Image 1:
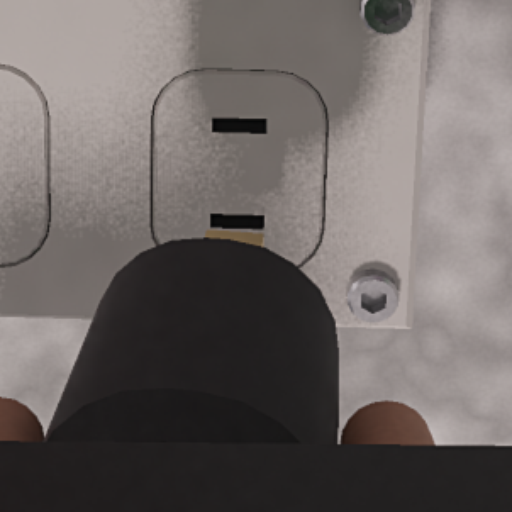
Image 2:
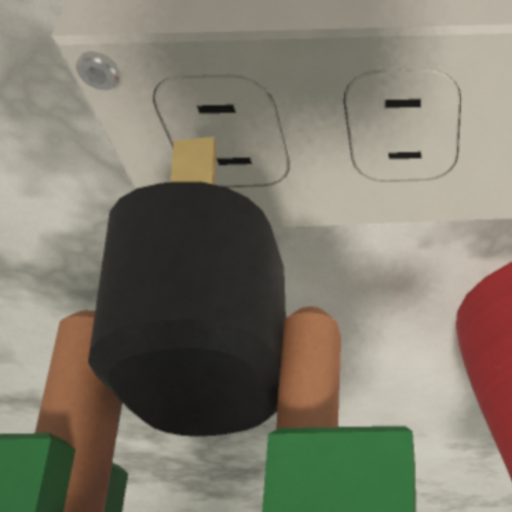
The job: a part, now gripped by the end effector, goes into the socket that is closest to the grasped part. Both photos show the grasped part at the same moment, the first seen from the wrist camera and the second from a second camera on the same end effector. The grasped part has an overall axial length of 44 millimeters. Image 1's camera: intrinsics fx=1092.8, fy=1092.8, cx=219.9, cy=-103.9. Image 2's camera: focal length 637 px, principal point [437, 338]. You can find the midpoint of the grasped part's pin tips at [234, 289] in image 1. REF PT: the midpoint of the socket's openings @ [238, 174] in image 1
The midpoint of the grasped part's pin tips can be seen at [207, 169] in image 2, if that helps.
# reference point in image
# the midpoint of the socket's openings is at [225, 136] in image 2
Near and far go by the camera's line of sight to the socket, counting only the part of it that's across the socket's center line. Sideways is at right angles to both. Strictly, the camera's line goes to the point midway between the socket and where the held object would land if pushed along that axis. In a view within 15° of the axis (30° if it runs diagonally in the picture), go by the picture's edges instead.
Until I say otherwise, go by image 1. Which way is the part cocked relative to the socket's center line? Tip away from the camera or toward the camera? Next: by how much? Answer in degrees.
0°
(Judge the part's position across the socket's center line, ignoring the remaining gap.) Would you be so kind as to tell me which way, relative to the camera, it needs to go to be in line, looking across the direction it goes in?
Toward the camera
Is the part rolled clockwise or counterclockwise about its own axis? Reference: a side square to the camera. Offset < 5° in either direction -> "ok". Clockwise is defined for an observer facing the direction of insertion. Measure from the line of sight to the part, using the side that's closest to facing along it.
counterclockwise
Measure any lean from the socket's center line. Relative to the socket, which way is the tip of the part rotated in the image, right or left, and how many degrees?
Right, 5 degrees
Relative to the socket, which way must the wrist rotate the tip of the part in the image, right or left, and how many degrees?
Left, 5 degrees
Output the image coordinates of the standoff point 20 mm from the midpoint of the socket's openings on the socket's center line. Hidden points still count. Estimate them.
[237, 255]
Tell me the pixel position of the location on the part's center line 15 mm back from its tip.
[218, 370]
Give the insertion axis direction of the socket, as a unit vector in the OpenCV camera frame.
[0.02, -0.18, 0.98]
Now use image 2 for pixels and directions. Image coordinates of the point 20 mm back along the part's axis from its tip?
[203, 261]
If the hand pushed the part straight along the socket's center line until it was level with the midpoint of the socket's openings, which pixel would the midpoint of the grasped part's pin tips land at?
[217, 108]
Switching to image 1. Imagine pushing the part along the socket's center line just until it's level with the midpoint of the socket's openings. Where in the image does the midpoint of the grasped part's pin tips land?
[235, 222]
